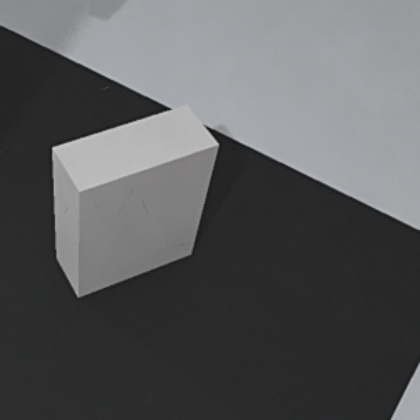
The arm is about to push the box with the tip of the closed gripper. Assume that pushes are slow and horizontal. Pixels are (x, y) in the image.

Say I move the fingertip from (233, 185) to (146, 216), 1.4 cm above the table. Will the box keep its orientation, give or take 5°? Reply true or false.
false
